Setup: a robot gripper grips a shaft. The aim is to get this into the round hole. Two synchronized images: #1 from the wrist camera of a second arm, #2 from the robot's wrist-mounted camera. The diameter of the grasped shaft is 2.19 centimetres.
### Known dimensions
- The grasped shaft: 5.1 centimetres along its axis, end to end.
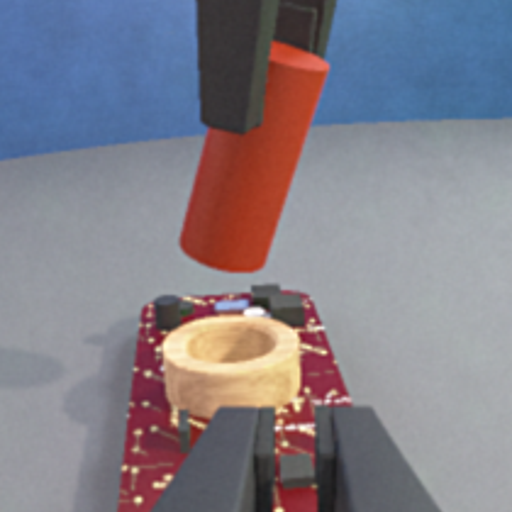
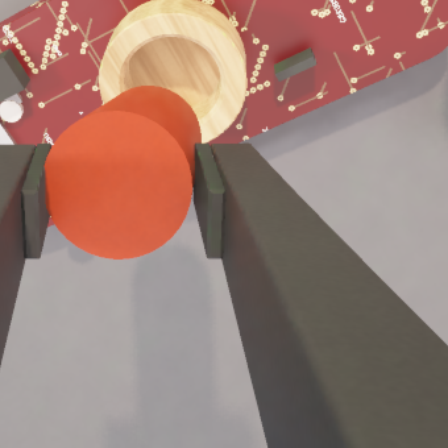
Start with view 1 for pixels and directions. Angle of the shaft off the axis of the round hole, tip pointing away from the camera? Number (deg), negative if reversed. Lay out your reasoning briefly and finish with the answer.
If it were straight, the shaft would be seen about 72° from end-on
It's seen about 64° from end-on
Its back end leans 72 - 64 = 8° towards the camera, so its tip points away from the camera
Answer: 8

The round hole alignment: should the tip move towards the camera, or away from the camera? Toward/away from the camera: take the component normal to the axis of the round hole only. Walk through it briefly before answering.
View 1: tip at (222, 250), round hole at (230, 341)
View 2: tip at (148, 138), round hole at (171, 84)
Let g be the gap along the axis, d the offset away from view 1's camera, and s the offset to the right in view 1
s ≈ -0.6 mm
In view 1 it looks 22.3 mm out along the axis: 0.91 g + 0.42 d = 22.3
In view 2 it looks -3.0 mm across the axis (right is positive): -0.81 d - 0.59 s = -3.0
Solving: g = 22.6 mm, d = 4.1 mm
Answer: towards

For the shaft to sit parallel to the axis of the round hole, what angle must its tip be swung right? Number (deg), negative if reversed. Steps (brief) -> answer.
Tip at (222, 250)
50 mm back along its center line: (280, 55)
If it were straight, that would be at (212, 43)
The difference has a component of 65.9 px right
At about 4.53 px/mm, that's 65.9 / 4.53 = 14.5 mm
Its back end leans asin(14.5 / 50) = 17° that way, so its tip points left
Answer: 17
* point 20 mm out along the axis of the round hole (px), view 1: (226, 265)
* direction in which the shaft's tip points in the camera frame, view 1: [-0.28, 0.76, 0.58]
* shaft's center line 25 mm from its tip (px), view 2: (135, 157)
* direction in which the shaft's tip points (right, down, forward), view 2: [0.14, -0.15, 0.98]
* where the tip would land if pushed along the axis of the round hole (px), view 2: (157, 94)
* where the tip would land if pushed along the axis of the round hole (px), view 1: (227, 334)
